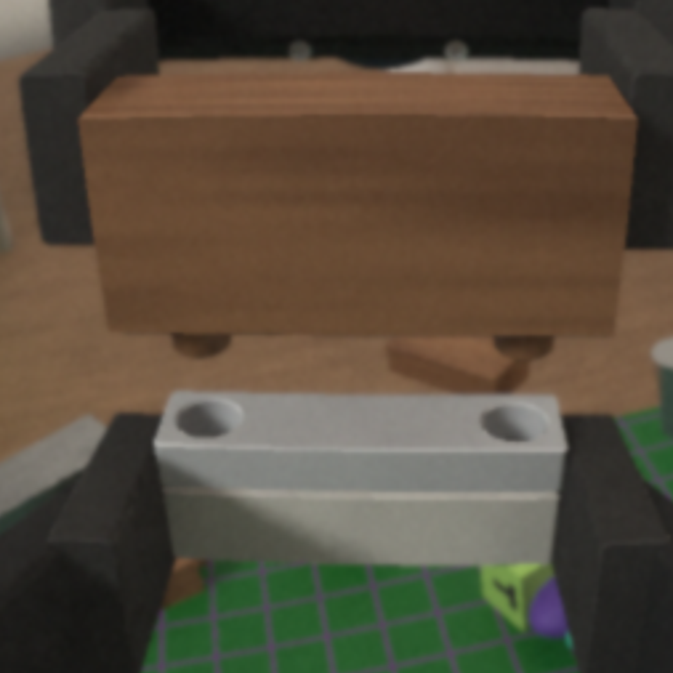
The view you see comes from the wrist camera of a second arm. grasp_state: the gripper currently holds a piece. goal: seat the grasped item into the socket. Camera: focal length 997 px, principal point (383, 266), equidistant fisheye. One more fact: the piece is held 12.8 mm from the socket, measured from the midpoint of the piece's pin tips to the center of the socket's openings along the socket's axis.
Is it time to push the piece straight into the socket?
Yes. It's lined up and straight, so push it straight in.
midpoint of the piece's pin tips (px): (361, 347)
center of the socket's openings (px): (360, 420)
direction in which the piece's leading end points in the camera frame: [0.01, 0.89, 0.45]
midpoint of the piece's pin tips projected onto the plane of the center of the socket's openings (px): (363, 421)
